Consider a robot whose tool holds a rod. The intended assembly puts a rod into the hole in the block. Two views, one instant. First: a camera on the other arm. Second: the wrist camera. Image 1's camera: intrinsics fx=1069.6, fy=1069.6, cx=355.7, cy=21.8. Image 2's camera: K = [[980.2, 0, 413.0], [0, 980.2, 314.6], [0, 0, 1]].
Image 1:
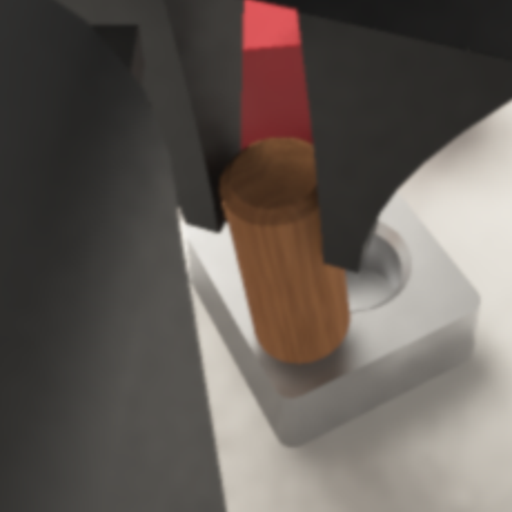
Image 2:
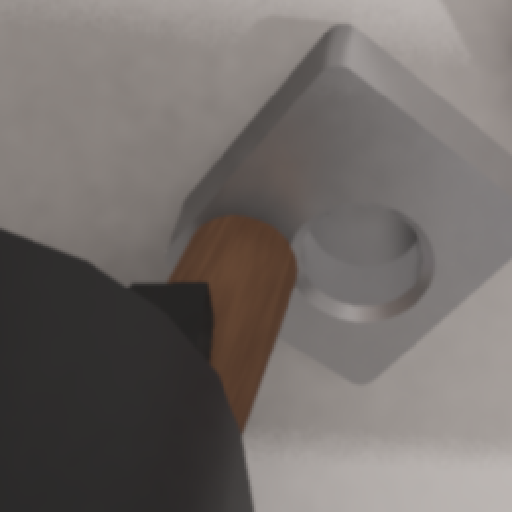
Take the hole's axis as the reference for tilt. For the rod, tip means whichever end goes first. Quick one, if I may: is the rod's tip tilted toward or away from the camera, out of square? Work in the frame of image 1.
Away
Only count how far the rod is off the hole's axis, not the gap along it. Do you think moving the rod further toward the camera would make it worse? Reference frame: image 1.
Yes
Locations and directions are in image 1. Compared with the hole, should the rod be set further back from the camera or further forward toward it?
Further back
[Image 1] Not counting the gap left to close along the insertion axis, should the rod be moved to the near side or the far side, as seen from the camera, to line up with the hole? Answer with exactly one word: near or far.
far
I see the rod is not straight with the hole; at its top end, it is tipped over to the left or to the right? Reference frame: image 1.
It is tipped to the left.
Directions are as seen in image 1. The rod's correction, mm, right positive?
9 mm
